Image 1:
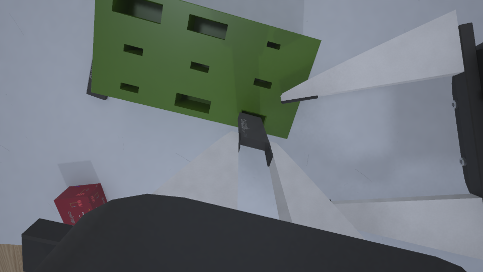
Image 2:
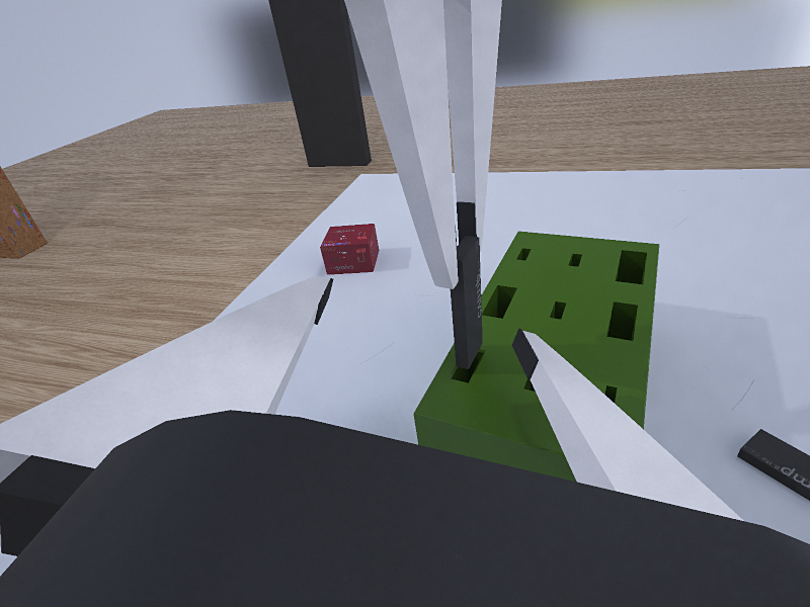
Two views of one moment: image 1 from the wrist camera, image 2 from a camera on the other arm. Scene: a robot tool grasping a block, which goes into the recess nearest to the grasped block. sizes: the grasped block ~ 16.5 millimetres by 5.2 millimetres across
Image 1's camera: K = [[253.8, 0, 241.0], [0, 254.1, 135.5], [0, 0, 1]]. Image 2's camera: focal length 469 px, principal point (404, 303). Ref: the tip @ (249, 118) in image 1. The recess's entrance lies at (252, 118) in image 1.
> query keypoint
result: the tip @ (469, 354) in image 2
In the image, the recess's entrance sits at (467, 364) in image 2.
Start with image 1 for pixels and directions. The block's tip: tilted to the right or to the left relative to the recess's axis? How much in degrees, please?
1 deg left

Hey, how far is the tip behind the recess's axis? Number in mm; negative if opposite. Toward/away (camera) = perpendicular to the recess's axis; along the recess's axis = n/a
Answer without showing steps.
-1.2
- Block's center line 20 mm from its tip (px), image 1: (251, 127)
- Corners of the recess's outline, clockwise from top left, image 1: (242, 110), (265, 116), (263, 125), (239, 119)
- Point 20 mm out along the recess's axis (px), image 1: (254, 126)
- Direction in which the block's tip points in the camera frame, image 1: [-0.03, -0.36, 0.93]
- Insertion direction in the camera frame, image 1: [-0.01, -0.36, 0.93]
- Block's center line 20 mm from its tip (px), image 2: (467, 314)
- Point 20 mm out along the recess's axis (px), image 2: (465, 324)
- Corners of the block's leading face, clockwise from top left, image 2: (470, 340), (482, 343), (468, 369), (456, 366)
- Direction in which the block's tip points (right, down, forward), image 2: [0.12, 0.81, 0.58]
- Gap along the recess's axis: 2.7 mm
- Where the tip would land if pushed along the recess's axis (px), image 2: (470, 359)
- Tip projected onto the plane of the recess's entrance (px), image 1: (249, 117)
